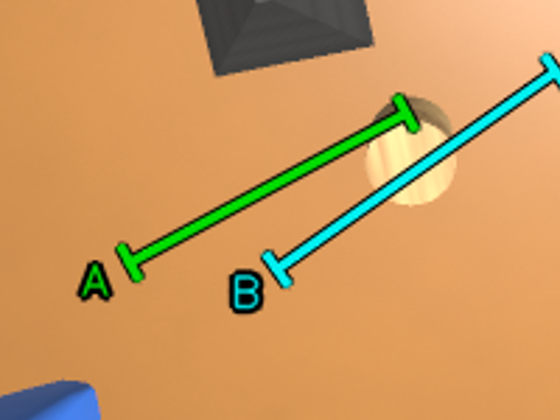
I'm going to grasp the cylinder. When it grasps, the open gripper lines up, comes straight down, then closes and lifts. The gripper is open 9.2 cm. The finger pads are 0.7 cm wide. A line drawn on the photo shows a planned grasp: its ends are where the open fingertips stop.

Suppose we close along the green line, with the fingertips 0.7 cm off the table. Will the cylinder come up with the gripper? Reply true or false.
false
